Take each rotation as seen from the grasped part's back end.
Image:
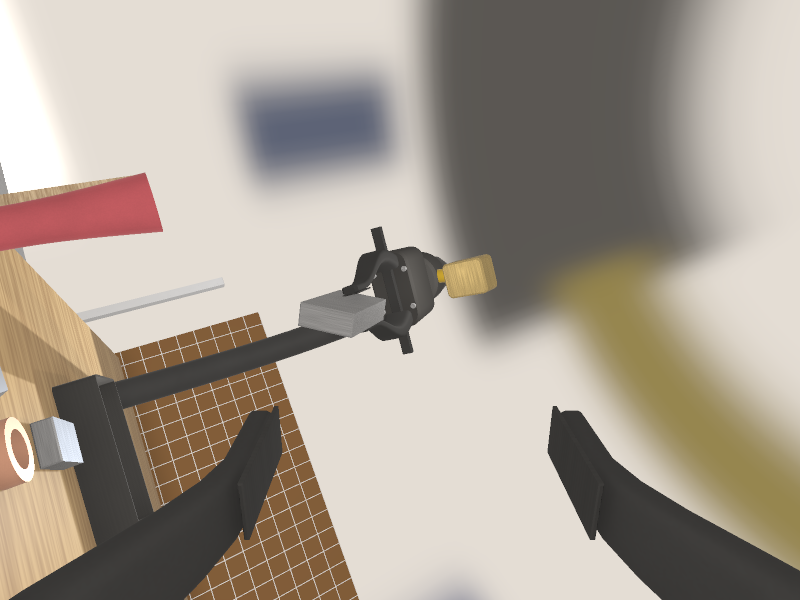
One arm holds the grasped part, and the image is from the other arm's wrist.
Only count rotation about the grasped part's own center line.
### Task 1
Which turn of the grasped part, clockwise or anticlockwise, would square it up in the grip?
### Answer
clockwise
